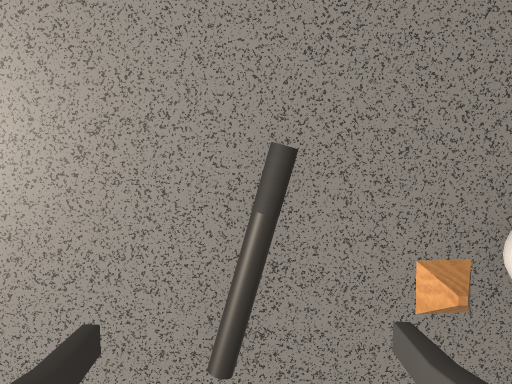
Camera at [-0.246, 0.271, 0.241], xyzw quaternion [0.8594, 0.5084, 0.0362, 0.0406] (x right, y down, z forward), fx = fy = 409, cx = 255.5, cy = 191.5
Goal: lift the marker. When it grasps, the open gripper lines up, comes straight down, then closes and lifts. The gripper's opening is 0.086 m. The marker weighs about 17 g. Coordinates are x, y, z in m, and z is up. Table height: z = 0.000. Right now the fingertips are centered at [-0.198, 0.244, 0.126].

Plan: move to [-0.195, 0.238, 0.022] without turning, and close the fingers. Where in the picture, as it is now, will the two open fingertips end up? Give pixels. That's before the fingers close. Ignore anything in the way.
[161, 260] and [318, 259]

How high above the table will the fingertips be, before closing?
0.022 m

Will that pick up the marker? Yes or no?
No
